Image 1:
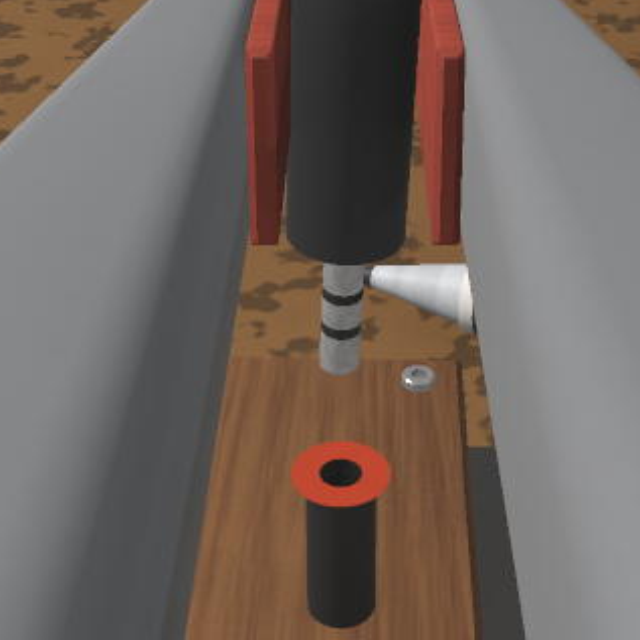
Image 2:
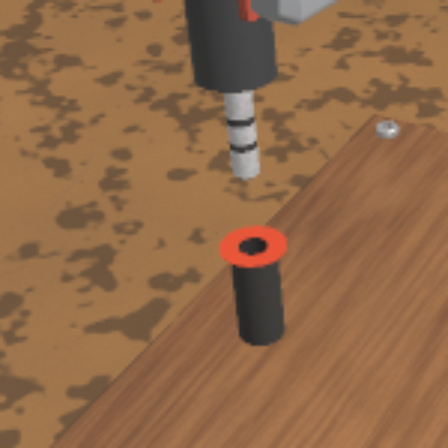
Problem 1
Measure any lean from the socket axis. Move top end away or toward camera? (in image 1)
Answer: away
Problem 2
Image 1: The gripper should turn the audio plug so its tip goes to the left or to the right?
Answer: So the tip goes to the right.
